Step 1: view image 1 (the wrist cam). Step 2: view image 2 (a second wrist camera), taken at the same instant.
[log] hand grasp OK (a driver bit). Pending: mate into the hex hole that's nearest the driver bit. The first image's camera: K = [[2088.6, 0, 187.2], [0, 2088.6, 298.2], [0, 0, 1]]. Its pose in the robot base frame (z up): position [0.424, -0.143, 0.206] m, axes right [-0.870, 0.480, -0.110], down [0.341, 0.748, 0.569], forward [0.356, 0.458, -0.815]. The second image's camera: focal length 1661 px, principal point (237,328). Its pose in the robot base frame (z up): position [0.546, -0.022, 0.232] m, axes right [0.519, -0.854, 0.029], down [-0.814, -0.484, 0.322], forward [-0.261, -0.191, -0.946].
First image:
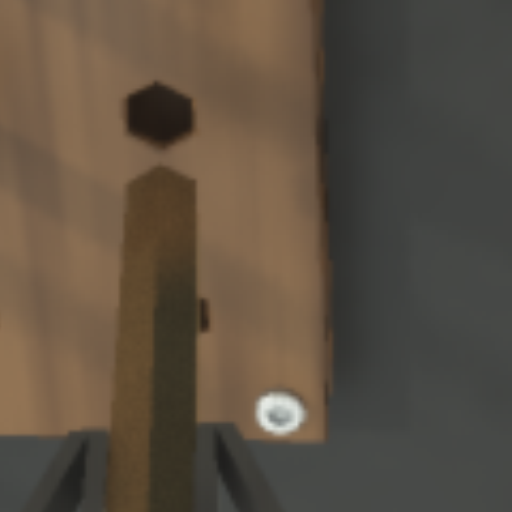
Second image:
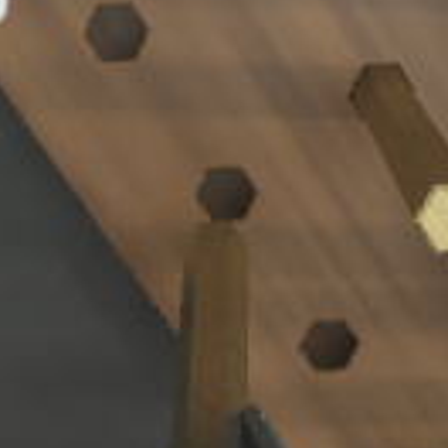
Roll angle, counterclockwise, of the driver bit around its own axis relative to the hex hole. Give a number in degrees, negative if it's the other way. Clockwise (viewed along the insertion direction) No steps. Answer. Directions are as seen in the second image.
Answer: 0
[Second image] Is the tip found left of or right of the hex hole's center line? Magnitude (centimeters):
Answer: Left, 0.17 cm
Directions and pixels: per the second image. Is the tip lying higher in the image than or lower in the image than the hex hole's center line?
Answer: Lower
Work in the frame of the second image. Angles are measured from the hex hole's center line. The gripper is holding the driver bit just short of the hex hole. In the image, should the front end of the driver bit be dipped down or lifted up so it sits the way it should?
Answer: down
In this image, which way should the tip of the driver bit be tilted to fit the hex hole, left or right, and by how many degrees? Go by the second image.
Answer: Left, 2 degrees
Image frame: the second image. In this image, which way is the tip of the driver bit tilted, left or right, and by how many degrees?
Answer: Right, 2 degrees
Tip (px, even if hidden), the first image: (162,197)
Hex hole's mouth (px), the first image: (159,118)
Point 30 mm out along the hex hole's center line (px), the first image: (121,273)
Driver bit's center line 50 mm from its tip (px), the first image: (153,464)
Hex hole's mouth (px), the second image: (226,195)
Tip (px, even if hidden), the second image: (216,244)
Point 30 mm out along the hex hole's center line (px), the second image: (232,257)
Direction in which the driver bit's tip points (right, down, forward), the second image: [0.00, -0.47, 0.88]
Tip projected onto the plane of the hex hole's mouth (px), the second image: (214,209)
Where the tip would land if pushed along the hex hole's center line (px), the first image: (181,112)
